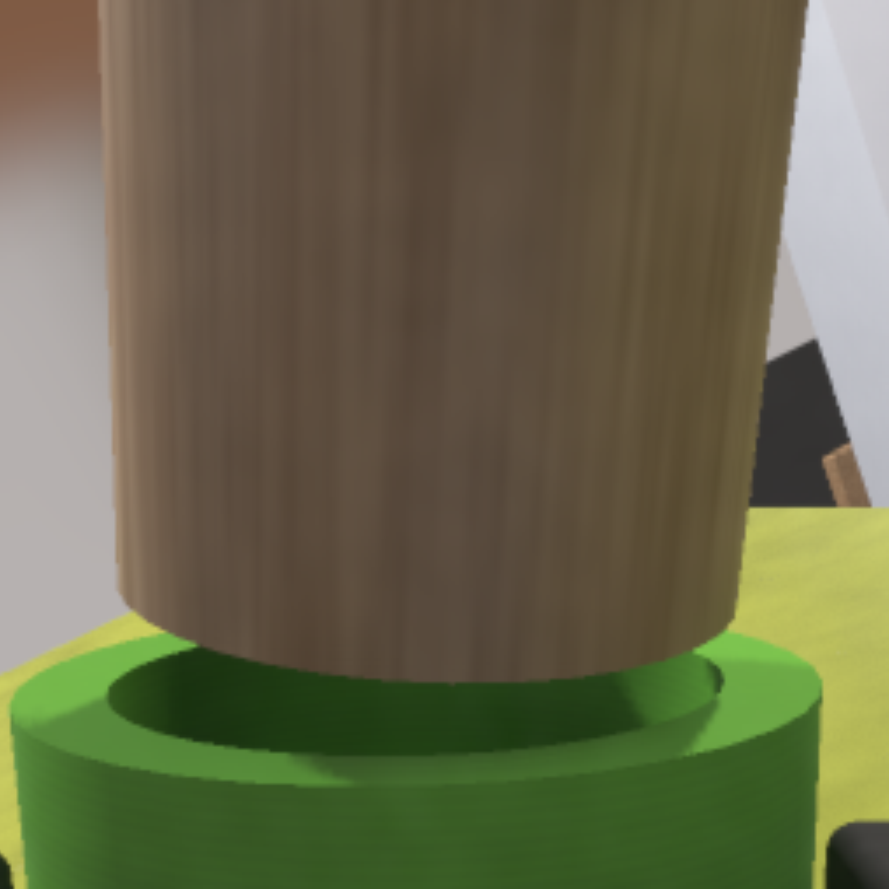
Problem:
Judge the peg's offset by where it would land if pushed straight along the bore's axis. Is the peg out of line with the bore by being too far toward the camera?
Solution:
Yes
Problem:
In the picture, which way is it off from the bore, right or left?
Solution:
right
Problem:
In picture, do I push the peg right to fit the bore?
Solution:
No
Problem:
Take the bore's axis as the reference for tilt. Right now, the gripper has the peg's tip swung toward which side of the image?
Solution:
Left
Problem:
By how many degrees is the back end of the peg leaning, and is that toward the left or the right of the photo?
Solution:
4°, toward the right.
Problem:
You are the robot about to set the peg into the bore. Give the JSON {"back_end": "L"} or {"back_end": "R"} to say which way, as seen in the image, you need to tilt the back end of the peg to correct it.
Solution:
{"back_end": "L"}
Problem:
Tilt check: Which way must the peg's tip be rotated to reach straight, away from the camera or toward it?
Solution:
The tip must be rotated 7° toward the camera.
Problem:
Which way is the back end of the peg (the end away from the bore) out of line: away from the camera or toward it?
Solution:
Toward it
